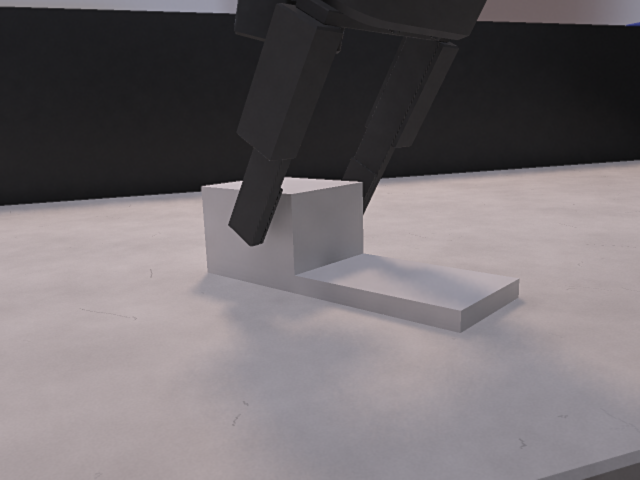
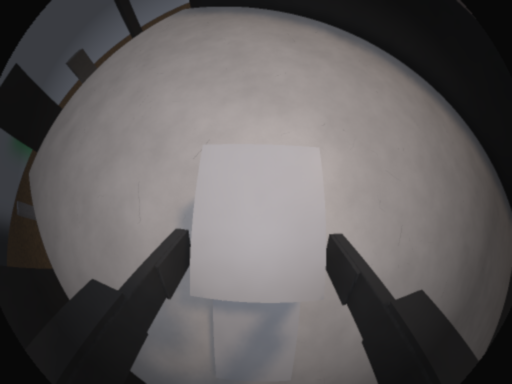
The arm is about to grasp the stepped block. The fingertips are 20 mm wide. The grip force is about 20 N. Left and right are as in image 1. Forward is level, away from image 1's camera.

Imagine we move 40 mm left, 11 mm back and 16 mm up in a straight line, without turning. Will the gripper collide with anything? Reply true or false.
true
